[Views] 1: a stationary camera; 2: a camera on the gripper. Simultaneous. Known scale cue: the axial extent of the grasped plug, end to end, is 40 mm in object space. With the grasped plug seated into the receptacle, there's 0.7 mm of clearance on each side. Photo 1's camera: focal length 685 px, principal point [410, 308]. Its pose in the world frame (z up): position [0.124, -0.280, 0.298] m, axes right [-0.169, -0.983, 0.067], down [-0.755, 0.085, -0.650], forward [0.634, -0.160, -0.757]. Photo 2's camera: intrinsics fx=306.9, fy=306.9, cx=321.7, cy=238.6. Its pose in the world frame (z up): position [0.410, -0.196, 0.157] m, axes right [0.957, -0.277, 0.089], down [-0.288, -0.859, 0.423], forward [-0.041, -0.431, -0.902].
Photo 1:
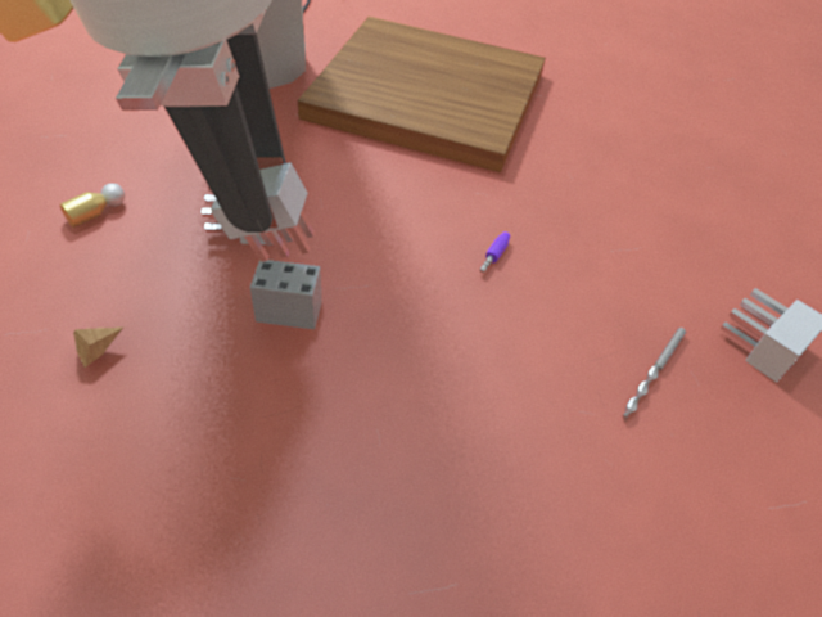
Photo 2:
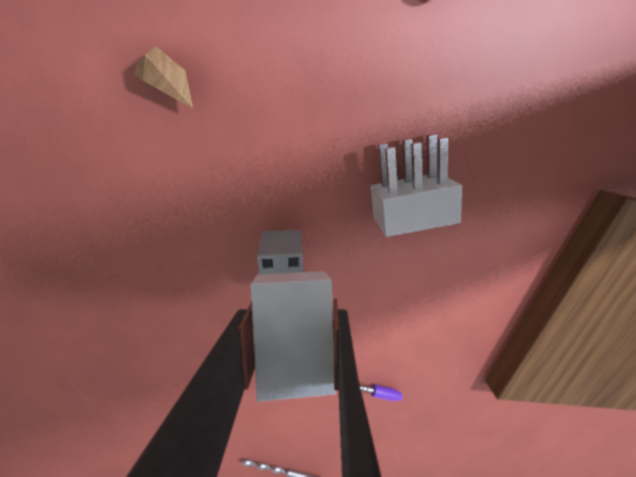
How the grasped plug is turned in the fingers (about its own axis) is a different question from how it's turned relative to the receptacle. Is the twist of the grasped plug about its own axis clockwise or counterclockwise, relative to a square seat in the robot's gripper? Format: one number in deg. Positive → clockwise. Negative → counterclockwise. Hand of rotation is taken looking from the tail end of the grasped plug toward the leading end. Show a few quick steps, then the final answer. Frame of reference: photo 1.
Across its leading end, its midline runs from [265, 251] to [312, 242]
Square in the fingers, that would run from [265, 250] to [311, 243]
So it's rolled about 2° counterclockwise
Final answer: -2
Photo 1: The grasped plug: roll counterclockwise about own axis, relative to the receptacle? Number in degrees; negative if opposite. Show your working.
Across its leading end, its midline runs from [265, 251] to [312, 242]
Matched to the receptacle, that would run from [265, 251] to [312, 242]
So it's rolled about 0°
Final answer: 0
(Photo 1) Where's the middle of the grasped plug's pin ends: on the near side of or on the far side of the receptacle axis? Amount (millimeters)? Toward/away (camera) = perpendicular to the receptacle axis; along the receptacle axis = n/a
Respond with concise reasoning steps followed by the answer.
Photo 1: leading end at [288, 247], receptacle at [285, 276]
Photo 2: leading end at [293, 307], receptacle at [281, 285]
Let g be the gap along the axis, d the offset away from photo 1's camera, and s the offset to the right in photo 1
s ≈ 2.8 mm
In photo 1 it looks 14.8 mm out along the axis: 0.69 g + 0.73 d = 14.8
In photo 2 it looks 5.4 mm across the axis (right is positive): 0.92 d + 0.39 s = 5.4
Solving: g = 16.5 mm, d = 4.7 mm
Final answer: 4.7 mm to the far side
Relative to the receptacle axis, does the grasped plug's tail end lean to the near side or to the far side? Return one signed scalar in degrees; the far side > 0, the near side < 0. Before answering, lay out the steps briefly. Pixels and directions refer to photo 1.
Leading end at [288, 247]
10 mm back along its center line: [279, 232]
If it were straight, that would be at [286, 232]
The difference has a component of 1.8 px to the far side
At about 1.35 px/mm, that's 1.8 / 1.35 = 1.3 mm
Its tail end leans asin(1.3 / 10) = 7° that way, so its leading end points to the near side
Final answer: 7
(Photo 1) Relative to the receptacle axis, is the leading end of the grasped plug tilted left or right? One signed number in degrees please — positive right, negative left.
22
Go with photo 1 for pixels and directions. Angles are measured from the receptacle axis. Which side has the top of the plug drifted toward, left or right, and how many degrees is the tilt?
Left, 22°
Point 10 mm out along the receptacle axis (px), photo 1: [284, 262]
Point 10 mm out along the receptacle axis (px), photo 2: [281, 297]
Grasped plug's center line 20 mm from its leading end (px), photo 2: [293, 321]
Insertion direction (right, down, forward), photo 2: [-0.09, -0.42, 0.90]
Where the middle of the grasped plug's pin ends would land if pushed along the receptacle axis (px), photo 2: [293, 286]
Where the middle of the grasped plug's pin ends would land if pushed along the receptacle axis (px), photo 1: [290, 269]
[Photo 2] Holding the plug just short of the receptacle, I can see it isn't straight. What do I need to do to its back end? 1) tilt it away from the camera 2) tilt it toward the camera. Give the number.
1
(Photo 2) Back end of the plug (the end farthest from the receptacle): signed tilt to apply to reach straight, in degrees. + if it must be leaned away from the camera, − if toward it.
23°
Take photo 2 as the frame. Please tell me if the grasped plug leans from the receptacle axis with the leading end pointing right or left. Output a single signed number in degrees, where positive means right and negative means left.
0
